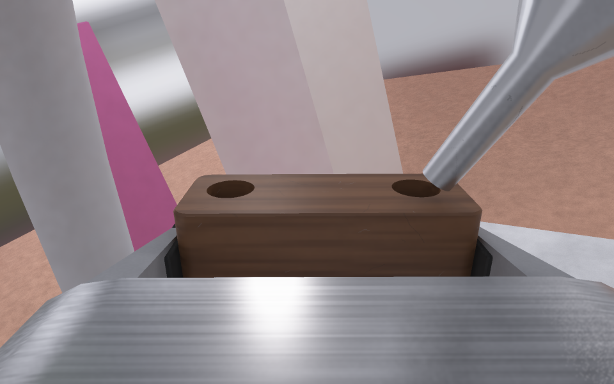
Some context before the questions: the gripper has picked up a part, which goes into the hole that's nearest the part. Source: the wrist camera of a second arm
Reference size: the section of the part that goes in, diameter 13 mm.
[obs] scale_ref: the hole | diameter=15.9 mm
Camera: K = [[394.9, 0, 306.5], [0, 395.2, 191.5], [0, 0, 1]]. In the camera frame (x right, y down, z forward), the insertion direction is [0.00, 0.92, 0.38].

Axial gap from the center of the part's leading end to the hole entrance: 5.8 mm
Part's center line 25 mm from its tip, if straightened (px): (447, 98)
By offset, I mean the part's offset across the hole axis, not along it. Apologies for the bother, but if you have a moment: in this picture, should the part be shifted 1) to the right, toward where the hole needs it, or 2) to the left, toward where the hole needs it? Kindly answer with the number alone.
2
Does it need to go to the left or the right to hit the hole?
left
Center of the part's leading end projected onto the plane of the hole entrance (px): (434, 197)
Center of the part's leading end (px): (436, 179)
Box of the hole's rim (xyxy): [391, 179, 440, 197]
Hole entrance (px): (415, 187)
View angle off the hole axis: 69°
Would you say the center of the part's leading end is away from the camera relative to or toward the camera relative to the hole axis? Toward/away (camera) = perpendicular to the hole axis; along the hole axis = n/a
Toward
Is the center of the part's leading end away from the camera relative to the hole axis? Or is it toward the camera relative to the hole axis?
Toward
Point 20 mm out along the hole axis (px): (422, 129)
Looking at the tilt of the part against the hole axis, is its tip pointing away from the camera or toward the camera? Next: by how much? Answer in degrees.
Away, 2°
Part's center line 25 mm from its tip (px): (492, 113)
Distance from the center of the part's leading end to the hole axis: 8.7 mm
